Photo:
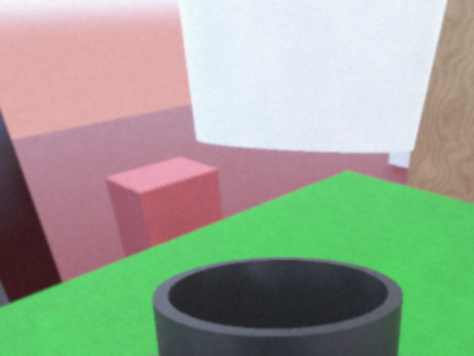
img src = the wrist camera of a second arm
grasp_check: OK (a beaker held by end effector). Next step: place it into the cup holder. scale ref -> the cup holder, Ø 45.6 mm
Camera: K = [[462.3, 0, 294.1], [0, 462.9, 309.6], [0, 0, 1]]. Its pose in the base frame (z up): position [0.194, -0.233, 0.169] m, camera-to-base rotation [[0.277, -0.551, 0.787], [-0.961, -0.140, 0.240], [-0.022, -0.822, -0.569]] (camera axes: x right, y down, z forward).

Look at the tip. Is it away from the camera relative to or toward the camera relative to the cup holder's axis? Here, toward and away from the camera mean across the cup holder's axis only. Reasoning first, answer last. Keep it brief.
Tip at (305, 143), cup holder at (278, 286)
Gap along the axis ≈ 28.4 mm
Pushed straight in, it lands at (304, 277)
Its miss has a component of 9.7 px away from the camera
Scale that way ≈ 1.36 px/mm
Offset = 9.7 / 1.36 = 7.1 mm
Answer: Away

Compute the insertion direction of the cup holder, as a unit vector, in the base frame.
[-0.24, -0.05, -0.97]

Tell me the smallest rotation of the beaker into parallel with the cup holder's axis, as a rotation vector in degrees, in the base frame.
[-3, 1, 1]

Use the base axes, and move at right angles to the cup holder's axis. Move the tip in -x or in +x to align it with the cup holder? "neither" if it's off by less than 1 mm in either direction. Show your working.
Move right ≈ -5.6 mm, along [0.28, -0.96, -0.02]
Move away from the camera ≈ -7.2 mm, along [0.93, 0.28, -0.24]
x: -5.6 × 0.28 + -7.2 × 0.93 = -8.3 mm
Answer: -x

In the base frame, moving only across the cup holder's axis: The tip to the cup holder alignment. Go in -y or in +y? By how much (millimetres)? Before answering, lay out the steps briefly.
Move right ≈ -5.6 mm, along [0.28, -0.96, -0.02]
Move away from the camera ≈ -7.2 mm, along [0.93, 0.28, -0.24]
y: -5.6 × -0.96 + -7.2 × 0.28 = 3.4 mm
Answer: +y, 3.4 mm

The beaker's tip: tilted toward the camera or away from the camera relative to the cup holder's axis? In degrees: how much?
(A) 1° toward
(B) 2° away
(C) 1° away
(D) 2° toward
B

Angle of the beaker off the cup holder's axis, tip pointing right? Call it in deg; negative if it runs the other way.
-3

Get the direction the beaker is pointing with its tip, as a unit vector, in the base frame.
[-0.21, 0.00, -0.98]
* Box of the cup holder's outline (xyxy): [168, 259, 388, 328]
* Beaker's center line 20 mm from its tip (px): (310, 29)
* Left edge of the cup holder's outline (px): (170, 287)
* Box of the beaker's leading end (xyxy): [197, 136, 412, 152]
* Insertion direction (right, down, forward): [0.00, 0.94, 0.35]
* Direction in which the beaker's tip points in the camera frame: [-0.04, 0.92, 0.39]
